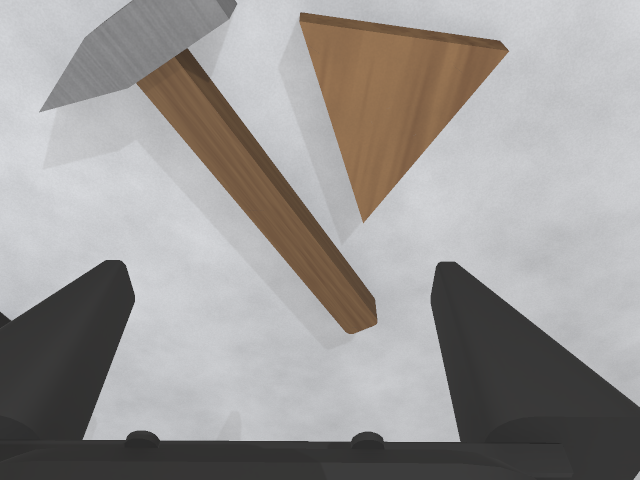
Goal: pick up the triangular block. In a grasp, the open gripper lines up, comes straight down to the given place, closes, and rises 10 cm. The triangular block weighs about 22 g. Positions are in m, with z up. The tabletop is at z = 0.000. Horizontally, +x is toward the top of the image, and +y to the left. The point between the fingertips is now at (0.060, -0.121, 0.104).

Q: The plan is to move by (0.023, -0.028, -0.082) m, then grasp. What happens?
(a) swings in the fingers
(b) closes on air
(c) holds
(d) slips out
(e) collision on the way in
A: b

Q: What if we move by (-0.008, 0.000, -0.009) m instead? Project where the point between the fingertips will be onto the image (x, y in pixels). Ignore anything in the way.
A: (285, 281)

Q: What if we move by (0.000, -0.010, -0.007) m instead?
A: (321, 264)

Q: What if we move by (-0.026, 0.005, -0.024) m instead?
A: (276, 291)

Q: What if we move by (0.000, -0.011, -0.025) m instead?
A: (326, 223)

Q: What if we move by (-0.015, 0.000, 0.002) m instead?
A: (283, 328)

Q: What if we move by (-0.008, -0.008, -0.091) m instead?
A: (317, 141)

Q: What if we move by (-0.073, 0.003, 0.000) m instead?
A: (281, 442)

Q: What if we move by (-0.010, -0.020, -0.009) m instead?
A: (359, 285)
